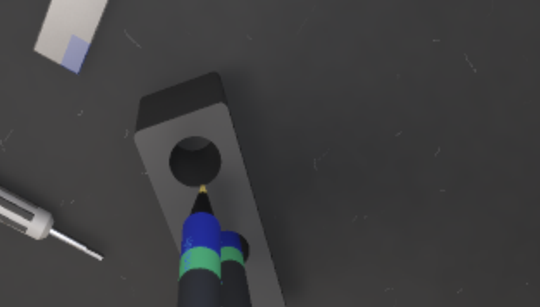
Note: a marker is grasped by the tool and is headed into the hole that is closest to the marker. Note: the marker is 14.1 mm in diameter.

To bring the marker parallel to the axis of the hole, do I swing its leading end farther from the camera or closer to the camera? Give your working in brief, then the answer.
If it were straight, the marker would be seen about 23° from end-on
It's seen about 30° from end-on
Its rear end leans 30 - 23 = 7° farther from the camera, so its leading end points closer to the camera
Final answer: farther

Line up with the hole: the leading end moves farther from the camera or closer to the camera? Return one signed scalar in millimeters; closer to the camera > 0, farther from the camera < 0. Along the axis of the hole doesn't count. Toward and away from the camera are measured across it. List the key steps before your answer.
Leading end at x=202, y=186, hole at x=195, y=162
Gap along the axis ≈ 8.6 mm
Pushed straight in, it lands at x=202, y=178
Its miss has a component of 16.4 px farther from the camera
Scale that way ≈ 2.35 px/mm
Offset = 16.4 / 2.35 = 7.0 mm
Final answer: 7.0

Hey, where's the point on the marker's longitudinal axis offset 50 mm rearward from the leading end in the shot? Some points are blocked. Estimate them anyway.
x=200, y=261

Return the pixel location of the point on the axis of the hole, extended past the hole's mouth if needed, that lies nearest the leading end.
x=195, y=170

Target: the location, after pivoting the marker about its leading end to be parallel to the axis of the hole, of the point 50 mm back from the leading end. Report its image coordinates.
x=208, y=246
